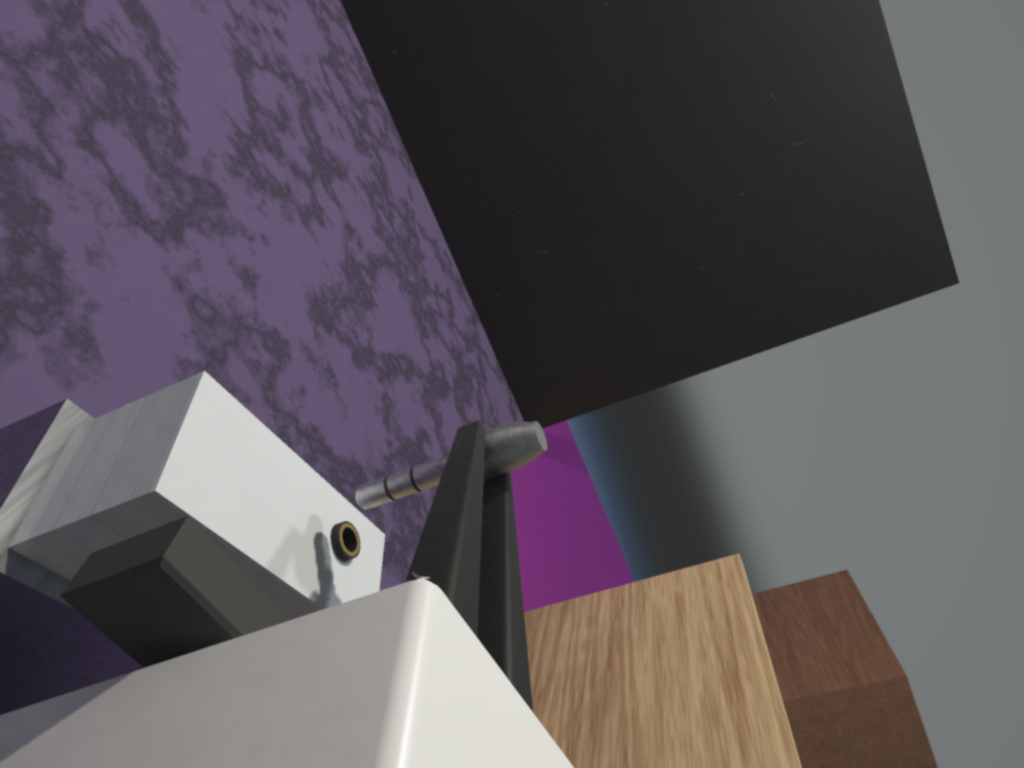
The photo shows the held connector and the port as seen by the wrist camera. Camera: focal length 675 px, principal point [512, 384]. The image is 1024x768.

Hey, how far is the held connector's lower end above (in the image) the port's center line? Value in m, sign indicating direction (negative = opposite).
0.0093

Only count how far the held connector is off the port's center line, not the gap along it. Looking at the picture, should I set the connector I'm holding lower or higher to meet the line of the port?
lower

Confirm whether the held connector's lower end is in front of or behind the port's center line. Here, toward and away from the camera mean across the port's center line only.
in front

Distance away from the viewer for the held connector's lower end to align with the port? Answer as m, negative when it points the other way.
0.0071
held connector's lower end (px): [360, 498]
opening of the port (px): [349, 539]
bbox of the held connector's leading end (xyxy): [355, 490, 365, 506]
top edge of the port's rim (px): [345, 527]
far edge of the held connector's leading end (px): [364, 497]
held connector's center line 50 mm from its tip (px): [537, 437]
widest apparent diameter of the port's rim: 26 px
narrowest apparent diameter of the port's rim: 14 px
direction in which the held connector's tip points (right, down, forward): [-0.90, 0.34, 0.26]
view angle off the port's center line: 58 degrees
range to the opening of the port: 19.2 cm
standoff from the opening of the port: 0.0108 m
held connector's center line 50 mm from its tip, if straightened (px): [537, 437]
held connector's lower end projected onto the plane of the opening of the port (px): [325, 510]
